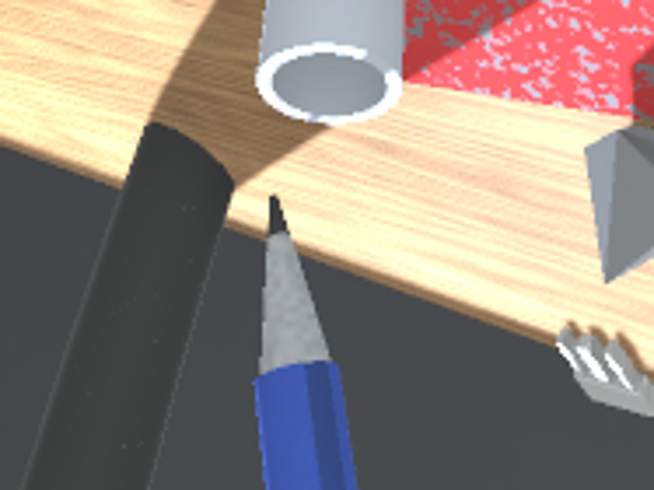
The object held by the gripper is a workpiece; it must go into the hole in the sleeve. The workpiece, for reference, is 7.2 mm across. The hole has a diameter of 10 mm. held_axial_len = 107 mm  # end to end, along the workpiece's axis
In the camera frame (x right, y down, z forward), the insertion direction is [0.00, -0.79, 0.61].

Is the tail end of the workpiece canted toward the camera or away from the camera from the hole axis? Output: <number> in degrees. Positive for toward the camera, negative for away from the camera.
-3
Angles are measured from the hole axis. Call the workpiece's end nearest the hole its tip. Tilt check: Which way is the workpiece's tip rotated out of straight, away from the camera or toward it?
The tip is rotated 3° toward the camera.
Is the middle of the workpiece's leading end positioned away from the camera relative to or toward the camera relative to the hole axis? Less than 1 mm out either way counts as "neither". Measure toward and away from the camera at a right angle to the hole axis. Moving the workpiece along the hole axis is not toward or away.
Away
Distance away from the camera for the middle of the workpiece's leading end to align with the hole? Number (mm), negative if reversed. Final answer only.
-13.4
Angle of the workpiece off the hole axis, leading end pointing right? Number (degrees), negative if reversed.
-12
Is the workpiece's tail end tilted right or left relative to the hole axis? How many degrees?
12° right
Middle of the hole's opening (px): [329, 86]
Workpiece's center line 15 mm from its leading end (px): [294, 356]
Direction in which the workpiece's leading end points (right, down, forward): [-0.20, -0.82, 0.53]
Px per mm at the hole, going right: 11.7
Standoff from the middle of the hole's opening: 4.0 mm
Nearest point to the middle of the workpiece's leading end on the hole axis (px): [326, 125]
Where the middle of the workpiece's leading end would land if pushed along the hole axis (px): [277, 158]
